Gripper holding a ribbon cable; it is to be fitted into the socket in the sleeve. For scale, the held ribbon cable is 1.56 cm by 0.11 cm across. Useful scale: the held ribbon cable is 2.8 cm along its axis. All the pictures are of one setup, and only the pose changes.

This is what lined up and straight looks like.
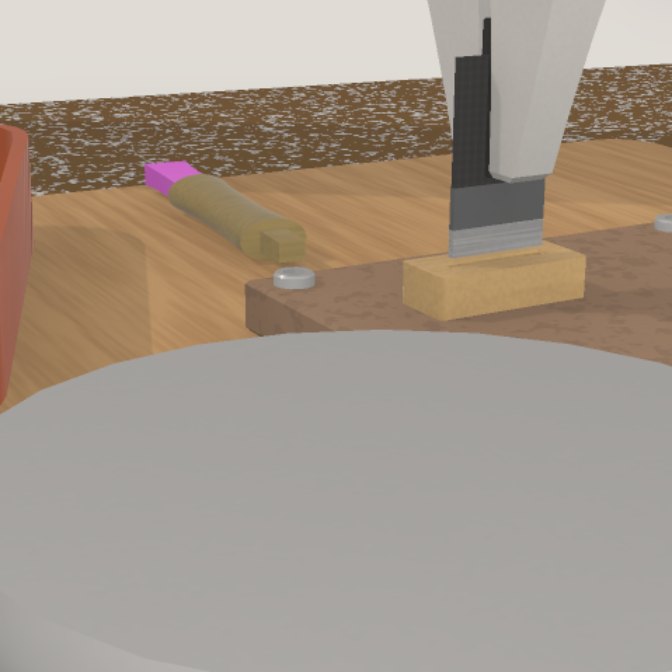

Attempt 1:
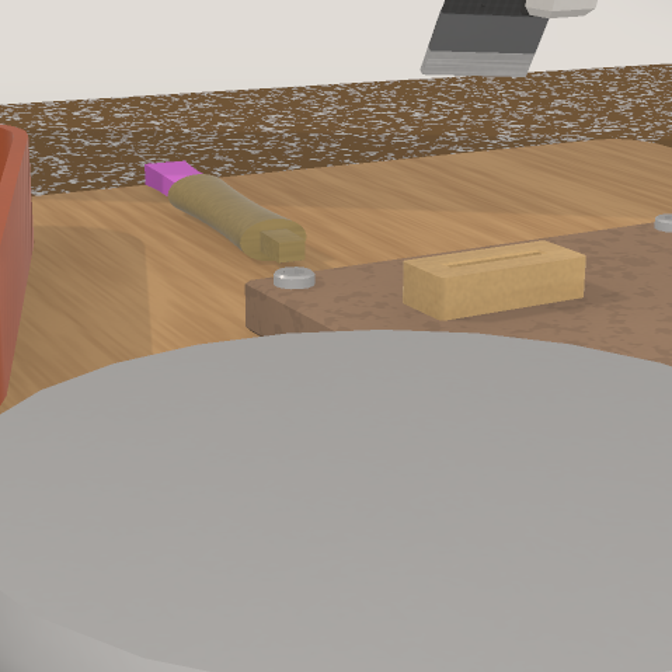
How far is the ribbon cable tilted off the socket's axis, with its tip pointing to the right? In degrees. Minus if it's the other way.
-16
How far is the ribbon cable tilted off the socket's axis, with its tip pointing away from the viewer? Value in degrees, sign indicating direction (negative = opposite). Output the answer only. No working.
27
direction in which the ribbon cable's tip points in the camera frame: [-0.22, 0.65, 0.72]

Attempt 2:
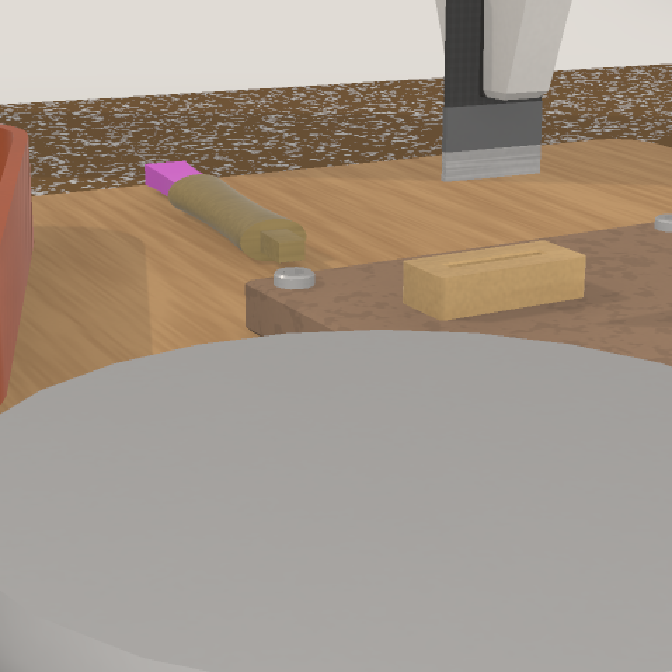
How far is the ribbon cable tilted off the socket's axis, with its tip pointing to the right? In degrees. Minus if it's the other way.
1
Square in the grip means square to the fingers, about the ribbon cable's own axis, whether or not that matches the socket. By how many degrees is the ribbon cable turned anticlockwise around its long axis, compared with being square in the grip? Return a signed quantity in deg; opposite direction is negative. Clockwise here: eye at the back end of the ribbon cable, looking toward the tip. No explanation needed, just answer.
0
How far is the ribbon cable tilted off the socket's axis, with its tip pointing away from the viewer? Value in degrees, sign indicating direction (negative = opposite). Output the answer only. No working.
-3
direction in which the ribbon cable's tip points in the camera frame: [0.00, 0.96, 0.29]

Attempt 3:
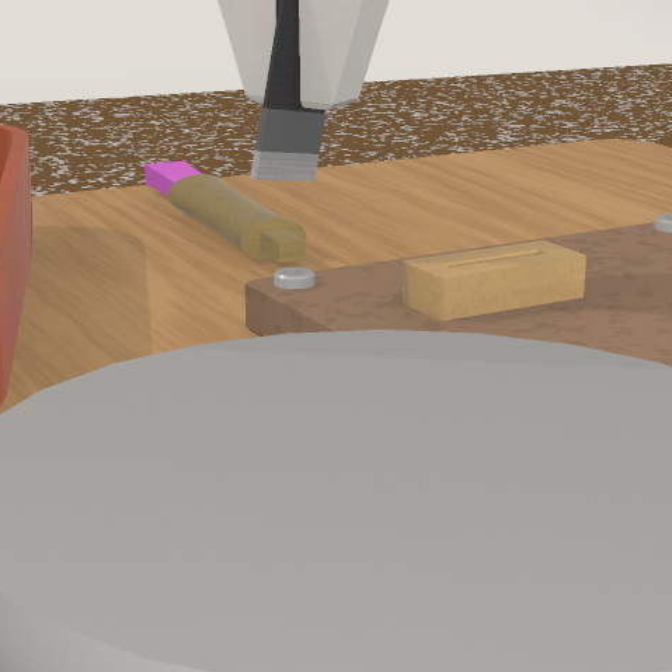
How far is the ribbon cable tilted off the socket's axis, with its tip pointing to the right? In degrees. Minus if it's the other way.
-9
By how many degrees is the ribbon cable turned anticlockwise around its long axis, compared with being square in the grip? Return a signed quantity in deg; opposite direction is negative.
0
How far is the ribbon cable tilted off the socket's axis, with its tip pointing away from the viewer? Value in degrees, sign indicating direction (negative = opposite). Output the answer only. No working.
-7
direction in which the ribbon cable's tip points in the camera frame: [-0.17, 0.96, 0.21]

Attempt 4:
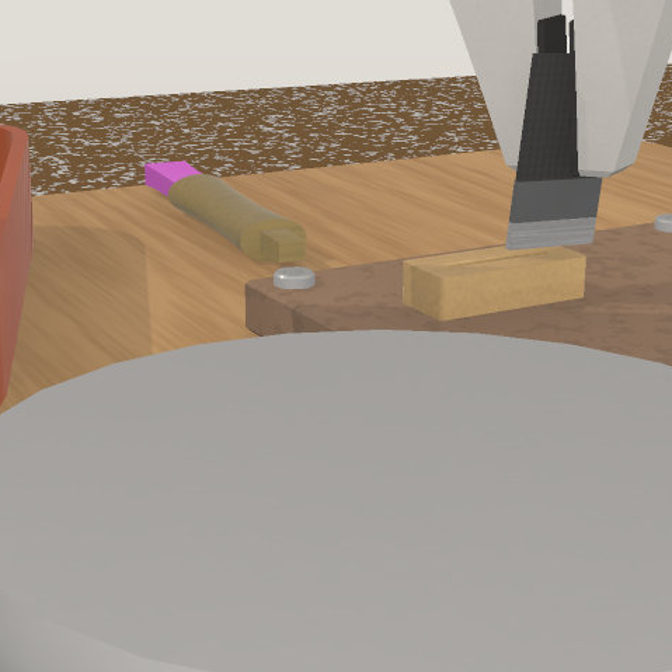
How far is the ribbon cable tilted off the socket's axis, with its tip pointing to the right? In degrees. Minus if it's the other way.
-5
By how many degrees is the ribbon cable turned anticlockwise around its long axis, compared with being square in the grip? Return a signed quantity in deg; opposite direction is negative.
-23
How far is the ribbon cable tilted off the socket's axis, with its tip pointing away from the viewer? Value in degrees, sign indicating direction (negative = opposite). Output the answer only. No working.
0
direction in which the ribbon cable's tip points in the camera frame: [-0.09, 0.93, 0.35]

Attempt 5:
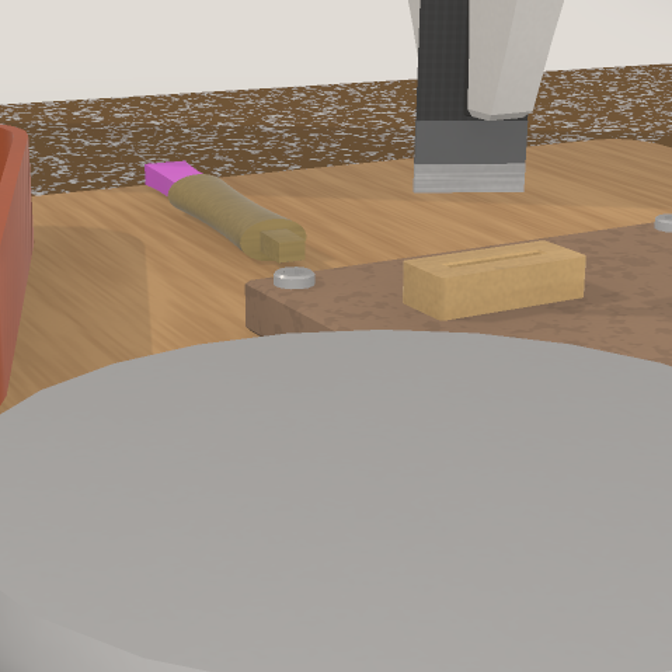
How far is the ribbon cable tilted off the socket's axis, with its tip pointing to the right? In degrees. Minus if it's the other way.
-1
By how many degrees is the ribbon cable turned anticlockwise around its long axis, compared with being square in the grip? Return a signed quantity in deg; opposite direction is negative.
-22
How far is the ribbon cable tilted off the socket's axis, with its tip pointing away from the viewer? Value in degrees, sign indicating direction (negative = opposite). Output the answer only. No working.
-1
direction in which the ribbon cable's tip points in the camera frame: [-0.02, 0.95, 0.32]

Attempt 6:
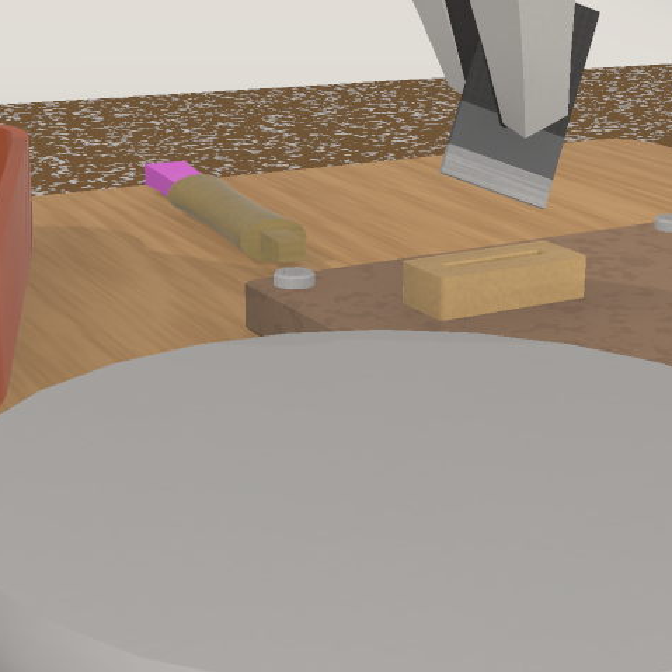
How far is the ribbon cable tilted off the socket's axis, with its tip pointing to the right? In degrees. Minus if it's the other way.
-13
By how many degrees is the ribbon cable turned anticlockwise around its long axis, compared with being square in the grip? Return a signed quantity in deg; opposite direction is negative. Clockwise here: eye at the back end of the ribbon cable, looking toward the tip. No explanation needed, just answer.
-22
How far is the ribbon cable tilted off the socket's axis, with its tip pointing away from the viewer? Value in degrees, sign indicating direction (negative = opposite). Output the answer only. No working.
-24
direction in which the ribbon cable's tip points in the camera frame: [-0.28, 0.96, -0.04]

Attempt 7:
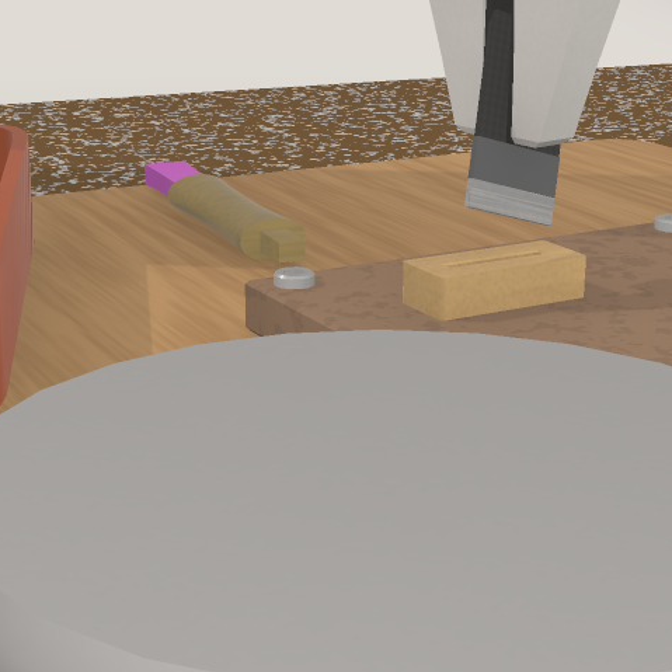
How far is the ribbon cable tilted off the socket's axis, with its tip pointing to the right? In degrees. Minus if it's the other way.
-5
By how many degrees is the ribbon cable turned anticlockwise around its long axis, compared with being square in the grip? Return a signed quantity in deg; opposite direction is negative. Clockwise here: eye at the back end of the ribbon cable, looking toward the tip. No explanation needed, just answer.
-6
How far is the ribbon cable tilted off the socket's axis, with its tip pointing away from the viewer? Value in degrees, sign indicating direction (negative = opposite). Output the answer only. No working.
-21
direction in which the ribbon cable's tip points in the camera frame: [-0.13, 0.99, -0.01]
